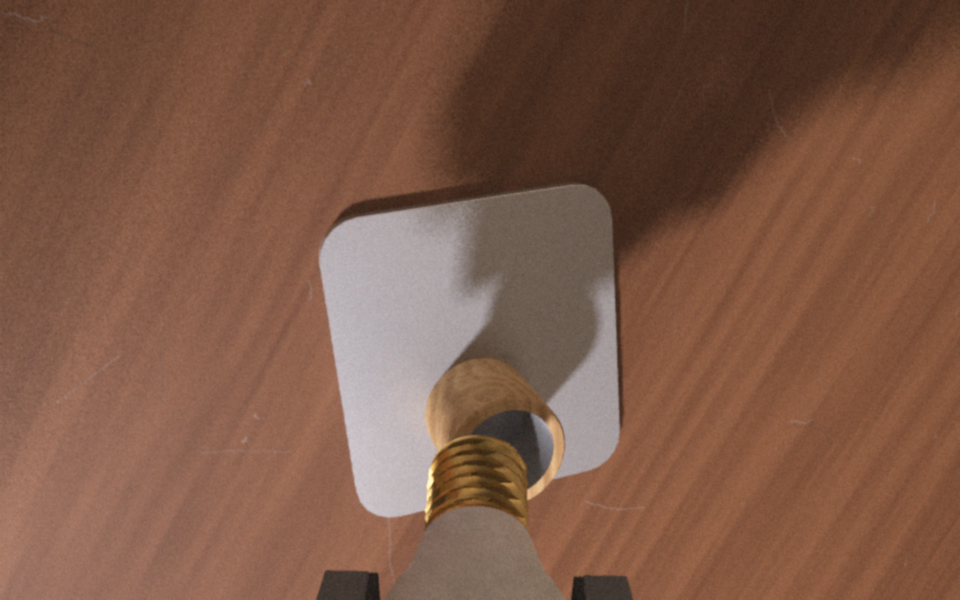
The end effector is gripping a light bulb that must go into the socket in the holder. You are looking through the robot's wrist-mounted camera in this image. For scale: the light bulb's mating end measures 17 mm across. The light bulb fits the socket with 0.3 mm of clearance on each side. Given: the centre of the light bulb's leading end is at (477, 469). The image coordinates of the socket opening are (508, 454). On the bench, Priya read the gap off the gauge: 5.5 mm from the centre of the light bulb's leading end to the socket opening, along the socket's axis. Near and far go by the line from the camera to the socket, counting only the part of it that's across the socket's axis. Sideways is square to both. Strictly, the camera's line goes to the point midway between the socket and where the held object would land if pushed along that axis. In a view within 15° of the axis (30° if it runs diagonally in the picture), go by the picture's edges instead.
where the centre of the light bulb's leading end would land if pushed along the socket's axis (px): (469, 454)
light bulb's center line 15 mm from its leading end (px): (476, 536)
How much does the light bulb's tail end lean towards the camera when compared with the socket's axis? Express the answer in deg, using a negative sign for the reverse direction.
-4
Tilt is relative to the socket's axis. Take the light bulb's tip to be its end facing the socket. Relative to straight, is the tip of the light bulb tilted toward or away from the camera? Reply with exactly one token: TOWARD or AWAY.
TOWARD
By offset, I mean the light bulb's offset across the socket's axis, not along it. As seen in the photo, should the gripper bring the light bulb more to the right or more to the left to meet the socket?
It should bring it more to the right.
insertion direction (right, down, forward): [-0.28, -0.29, 0.91]
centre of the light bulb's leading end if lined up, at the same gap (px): (518, 469)
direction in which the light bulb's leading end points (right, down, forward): [0.01, -0.51, 0.86]
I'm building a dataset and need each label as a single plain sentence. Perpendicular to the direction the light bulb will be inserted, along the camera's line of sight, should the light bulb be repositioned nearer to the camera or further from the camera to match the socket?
It should be repositioned further from the camera.
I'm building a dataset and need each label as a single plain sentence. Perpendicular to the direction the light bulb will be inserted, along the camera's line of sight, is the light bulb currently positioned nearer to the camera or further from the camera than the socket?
It is positioned nearer to the camera.
